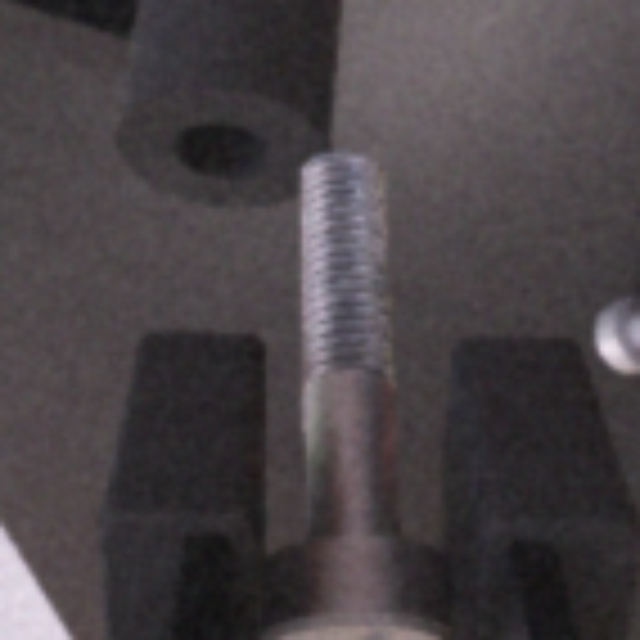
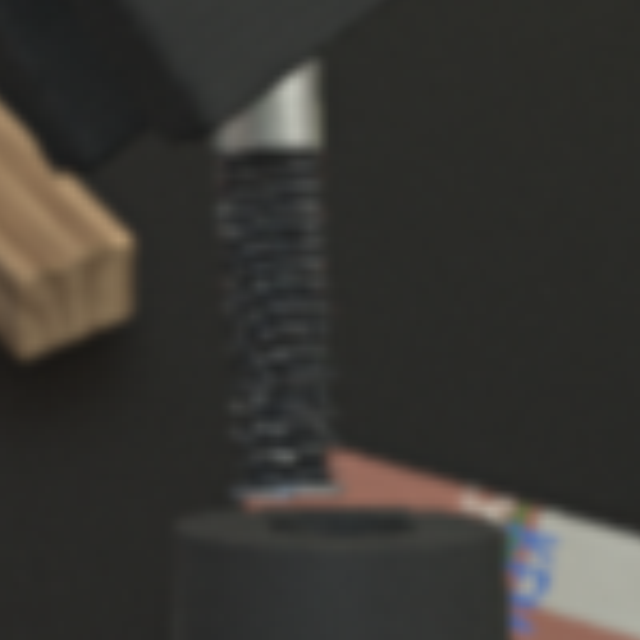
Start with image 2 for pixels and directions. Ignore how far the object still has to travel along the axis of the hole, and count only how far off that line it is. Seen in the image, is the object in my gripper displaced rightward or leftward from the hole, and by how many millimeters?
Leftward, 3.1 mm
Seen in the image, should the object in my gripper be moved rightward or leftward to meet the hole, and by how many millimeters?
Rightward, 3.1 mm
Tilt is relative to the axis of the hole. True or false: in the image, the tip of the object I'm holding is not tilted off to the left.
True
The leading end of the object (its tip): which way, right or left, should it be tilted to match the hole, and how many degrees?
Left, 1.9°
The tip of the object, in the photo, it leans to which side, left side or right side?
right
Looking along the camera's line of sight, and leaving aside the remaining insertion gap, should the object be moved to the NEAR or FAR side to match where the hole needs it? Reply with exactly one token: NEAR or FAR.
NEAR
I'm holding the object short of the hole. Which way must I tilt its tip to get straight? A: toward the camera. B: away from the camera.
B
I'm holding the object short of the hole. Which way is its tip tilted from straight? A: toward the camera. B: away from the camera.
A
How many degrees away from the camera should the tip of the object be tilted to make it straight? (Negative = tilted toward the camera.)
4.9°
